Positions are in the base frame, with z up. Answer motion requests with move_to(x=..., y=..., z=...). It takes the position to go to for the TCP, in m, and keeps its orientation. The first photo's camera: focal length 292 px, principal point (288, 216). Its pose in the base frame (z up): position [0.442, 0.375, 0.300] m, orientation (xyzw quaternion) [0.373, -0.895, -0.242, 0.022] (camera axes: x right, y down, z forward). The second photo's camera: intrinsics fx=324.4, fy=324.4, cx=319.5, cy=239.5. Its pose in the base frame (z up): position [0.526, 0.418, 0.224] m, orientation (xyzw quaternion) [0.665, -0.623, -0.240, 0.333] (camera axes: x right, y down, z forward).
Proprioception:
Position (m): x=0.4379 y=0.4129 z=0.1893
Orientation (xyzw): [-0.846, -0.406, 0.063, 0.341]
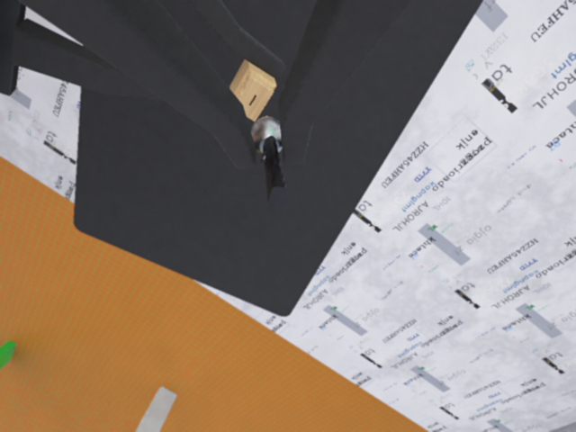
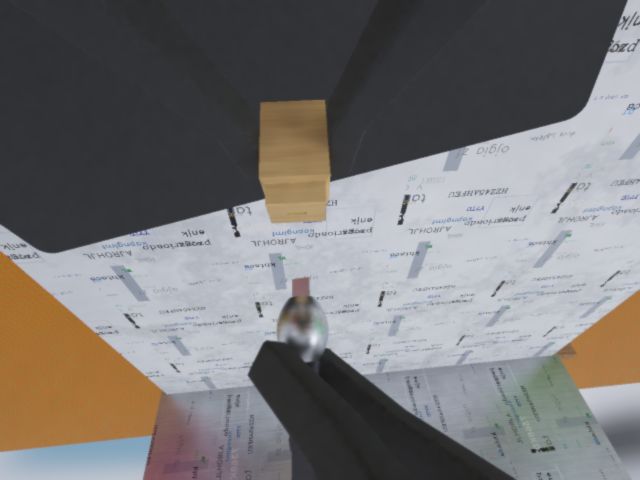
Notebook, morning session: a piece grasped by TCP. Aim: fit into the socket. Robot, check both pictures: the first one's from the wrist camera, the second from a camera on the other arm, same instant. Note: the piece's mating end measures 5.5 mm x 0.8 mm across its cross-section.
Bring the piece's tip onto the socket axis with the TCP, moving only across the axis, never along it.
move_to(x=0.4431, y=0.4139, z=0.1913)
